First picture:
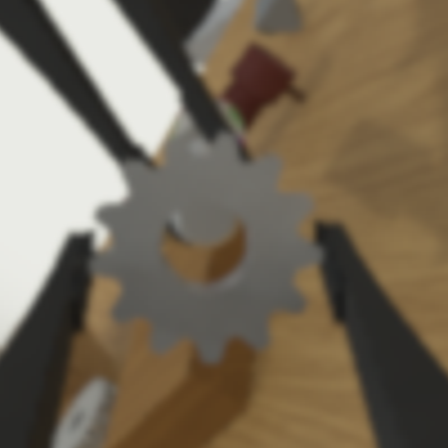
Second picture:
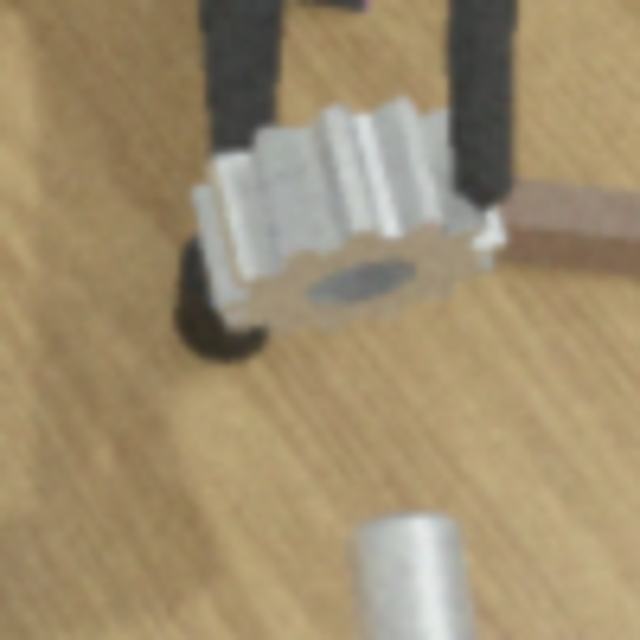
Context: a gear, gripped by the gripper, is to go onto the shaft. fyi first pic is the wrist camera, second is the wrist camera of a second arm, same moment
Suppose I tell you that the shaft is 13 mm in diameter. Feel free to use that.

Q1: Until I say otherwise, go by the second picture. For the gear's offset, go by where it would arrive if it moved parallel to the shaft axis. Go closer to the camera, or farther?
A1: Farther.
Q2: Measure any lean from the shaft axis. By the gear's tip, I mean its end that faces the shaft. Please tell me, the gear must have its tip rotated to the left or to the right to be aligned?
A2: To the left.
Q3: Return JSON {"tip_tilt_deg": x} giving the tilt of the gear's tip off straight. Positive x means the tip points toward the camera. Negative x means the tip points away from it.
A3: {"tip_tilt_deg": -7}
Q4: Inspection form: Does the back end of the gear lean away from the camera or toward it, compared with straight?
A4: The back end leans 7° toward the camera.
